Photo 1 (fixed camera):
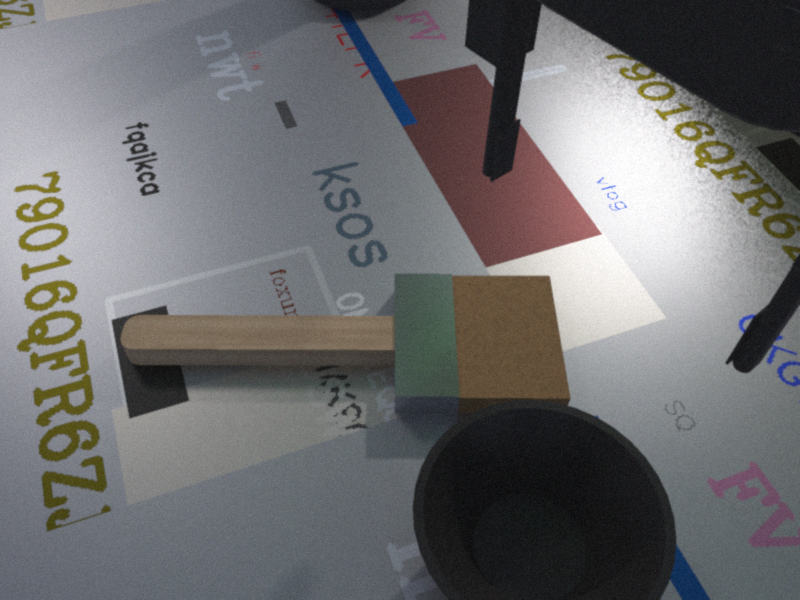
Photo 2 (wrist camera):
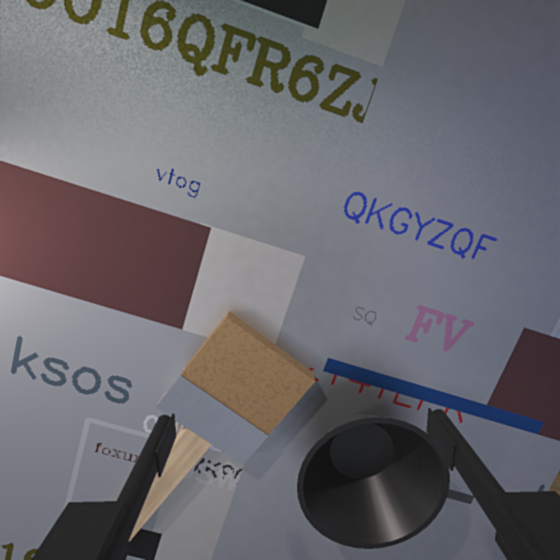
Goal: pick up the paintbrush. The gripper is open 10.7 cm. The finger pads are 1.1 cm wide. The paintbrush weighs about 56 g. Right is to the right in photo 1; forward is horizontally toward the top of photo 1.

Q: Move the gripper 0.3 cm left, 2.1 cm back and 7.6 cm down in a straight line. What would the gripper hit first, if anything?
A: The paintbrush
